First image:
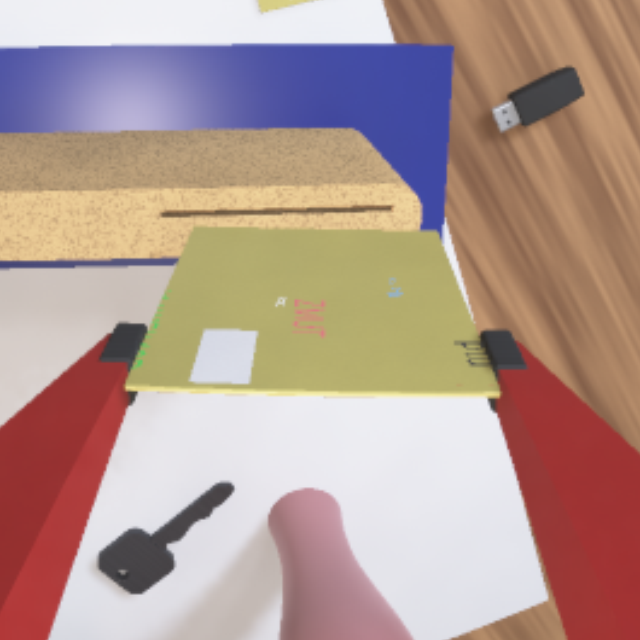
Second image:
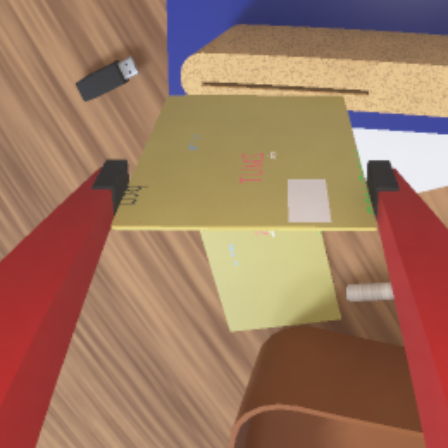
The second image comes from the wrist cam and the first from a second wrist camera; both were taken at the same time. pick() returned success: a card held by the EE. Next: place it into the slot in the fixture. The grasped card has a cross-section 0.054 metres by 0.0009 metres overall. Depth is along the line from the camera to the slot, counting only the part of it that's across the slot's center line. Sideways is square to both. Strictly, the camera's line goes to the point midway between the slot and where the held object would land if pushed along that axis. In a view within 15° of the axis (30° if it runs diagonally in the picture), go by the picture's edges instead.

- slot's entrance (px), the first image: (277, 212)
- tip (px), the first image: (315, 230)
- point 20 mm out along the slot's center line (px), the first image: (290, 240)
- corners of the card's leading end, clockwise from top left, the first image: (200, 225), (431, 230), (431, 234), (200, 229)
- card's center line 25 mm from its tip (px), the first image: (314, 264)
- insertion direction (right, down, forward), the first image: [-0.19, -0.25, 0.95]
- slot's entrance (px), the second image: (284, 87)
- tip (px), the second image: (255, 96)
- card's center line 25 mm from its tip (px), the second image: (252, 124)
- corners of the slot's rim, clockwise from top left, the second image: (205, 81), (365, 90), (365, 94), (205, 85)
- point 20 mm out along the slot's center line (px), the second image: (272, 103)
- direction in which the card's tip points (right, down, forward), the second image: [-0.04, -0.42, 0.90]
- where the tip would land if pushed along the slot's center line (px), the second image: (263, 86)
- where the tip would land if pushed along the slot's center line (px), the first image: (306, 212)
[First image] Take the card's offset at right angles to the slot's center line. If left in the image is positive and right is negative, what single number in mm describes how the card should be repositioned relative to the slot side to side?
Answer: +6 mm
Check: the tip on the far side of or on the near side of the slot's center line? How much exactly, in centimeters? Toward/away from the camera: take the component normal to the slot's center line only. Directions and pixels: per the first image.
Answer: 0.3 cm to the far side
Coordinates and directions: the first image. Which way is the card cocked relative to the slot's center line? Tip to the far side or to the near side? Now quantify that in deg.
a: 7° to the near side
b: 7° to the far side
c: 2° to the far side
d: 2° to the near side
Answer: b
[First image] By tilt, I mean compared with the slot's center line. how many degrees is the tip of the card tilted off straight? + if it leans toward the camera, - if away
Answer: -7°
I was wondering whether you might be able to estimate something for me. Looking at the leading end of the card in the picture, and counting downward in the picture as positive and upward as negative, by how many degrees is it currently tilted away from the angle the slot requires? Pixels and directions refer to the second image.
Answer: -3°
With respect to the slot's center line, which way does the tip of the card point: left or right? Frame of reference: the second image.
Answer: left
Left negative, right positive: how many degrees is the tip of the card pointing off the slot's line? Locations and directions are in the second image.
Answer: -10°
